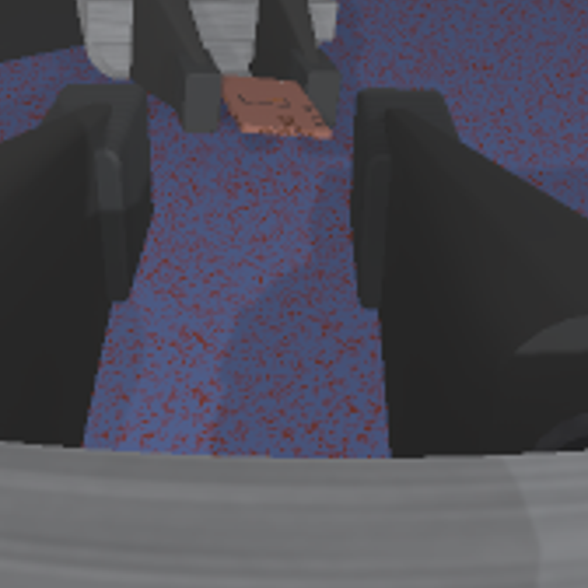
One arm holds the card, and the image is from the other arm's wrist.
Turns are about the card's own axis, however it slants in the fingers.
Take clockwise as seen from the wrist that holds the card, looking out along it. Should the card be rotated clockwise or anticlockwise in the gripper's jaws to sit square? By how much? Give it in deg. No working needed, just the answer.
clockwise, 7 degrees
